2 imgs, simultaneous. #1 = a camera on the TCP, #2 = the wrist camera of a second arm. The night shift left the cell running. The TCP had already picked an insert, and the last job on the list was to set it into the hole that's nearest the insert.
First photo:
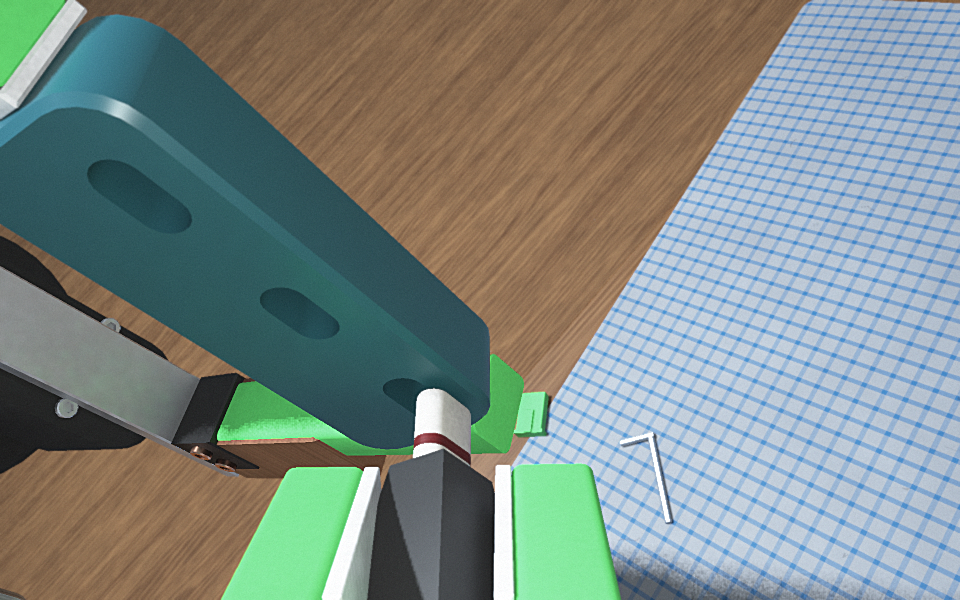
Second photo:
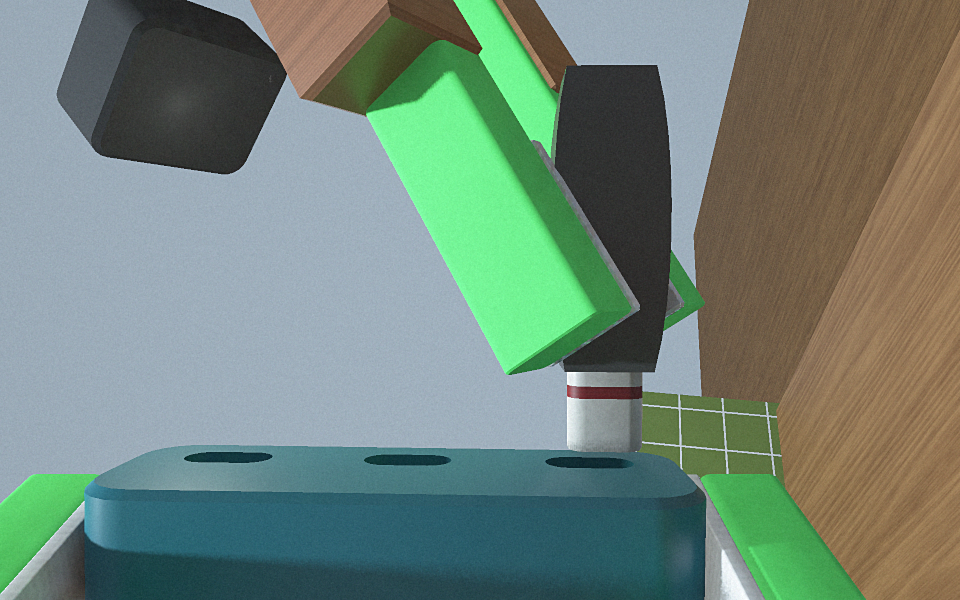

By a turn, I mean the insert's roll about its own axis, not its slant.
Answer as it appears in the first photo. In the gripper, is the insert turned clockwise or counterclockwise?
counterclockwise
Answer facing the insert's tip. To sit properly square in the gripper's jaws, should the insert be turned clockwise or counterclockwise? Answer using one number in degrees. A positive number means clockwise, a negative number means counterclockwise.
-31.0
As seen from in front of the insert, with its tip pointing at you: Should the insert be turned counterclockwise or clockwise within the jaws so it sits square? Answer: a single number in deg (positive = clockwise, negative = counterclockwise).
-31.0
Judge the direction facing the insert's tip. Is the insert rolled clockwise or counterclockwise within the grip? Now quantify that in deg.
clockwise, 31.0°
